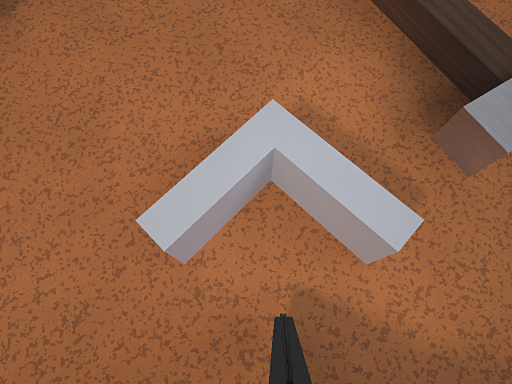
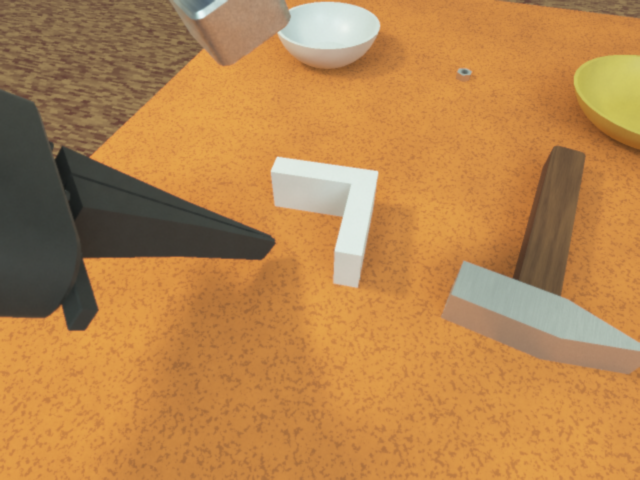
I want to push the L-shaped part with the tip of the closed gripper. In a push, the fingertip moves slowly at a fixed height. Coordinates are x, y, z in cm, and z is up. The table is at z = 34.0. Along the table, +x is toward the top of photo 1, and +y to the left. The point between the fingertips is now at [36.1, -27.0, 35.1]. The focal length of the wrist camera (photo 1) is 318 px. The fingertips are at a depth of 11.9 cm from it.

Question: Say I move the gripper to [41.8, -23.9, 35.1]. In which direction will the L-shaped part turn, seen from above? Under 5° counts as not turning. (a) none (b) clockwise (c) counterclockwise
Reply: b

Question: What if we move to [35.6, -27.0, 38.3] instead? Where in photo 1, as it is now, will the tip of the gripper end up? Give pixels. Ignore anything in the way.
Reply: [291, 353]

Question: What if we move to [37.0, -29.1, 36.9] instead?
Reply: [348, 302]

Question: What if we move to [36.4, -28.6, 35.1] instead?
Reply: [322, 318]

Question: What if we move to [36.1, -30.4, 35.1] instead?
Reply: [372, 329]

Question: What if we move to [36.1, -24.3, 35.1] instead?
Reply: [210, 329]

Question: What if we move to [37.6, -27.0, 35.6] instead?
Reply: [282, 286]
